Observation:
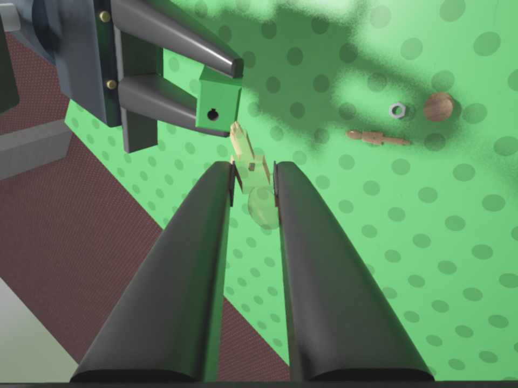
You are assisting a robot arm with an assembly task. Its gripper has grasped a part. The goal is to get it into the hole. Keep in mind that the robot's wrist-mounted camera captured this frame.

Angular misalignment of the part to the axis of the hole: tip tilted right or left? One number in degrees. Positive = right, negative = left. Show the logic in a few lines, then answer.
Tip at [235, 126]
50 mm back along its center line: [263, 204]
If it were straight, that would be at [227, 201]
The difference has a component of 35.7 px right
At about 3.4 px/mm, that's 35.7 / 3.4 = 10.5 mm
Its back end leans asin(10.5 / 50) = 12° that way, so its tip points left
Answer: -12
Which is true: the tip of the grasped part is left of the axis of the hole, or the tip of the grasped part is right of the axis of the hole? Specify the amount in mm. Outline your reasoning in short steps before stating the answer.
Tip at [235, 126], hole at [213, 115]
Gap along the axis ≈ 7.2 mm
Pushed straight in, it lands at [236, 119]
Its miss has a component of 23.8 px right
Scale that way ≈ 2.38 px/mm
Offset = 23.8 / 2.38 = 10.0 mm
Answer: Right, 10.0 mm
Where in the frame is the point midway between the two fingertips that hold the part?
[254, 169]
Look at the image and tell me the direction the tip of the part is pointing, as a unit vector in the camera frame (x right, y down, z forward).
[-0.22, -0.61, 0.76]
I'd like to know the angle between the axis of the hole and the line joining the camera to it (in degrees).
24°
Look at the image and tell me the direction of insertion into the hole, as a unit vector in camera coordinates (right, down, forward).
[-0.01, -0.60, 0.80]
